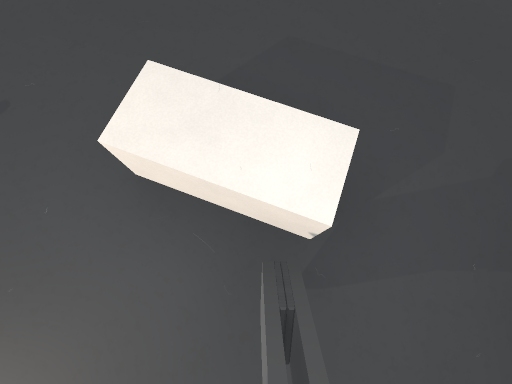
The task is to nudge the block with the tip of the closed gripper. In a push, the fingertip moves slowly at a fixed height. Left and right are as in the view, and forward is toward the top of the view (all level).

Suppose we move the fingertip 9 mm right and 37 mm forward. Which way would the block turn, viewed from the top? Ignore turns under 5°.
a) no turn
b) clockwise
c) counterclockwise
c
